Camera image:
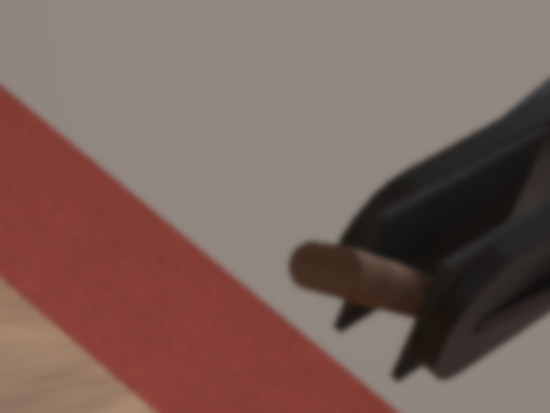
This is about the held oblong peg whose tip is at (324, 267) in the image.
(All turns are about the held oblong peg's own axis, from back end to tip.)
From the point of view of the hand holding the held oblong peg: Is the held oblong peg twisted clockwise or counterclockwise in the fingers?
Clockwise
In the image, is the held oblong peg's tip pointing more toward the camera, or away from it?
Toward
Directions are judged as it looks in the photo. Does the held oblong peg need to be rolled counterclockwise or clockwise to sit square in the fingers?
Clockwise
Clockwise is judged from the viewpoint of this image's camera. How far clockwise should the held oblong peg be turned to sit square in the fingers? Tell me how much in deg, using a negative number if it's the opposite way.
29
